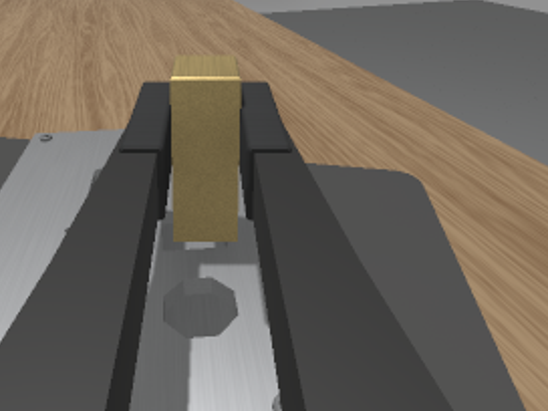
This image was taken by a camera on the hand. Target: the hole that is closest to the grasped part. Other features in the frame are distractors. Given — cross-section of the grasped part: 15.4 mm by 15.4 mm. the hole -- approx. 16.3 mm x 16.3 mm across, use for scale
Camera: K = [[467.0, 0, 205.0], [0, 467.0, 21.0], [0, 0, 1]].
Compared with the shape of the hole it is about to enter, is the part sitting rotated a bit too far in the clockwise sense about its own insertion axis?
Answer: Yes

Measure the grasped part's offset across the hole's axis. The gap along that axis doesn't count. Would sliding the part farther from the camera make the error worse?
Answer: No

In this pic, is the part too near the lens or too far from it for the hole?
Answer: Too near

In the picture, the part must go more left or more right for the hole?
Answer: More left
